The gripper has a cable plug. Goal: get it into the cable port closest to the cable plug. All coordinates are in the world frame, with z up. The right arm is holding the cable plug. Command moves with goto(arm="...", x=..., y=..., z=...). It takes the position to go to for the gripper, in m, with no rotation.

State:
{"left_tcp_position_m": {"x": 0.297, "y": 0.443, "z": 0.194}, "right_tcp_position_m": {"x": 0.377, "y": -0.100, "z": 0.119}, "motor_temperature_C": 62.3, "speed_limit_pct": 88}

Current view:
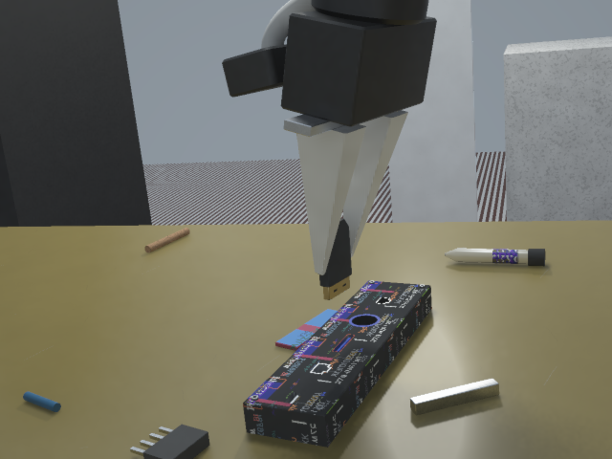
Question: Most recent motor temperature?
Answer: 62.3 C
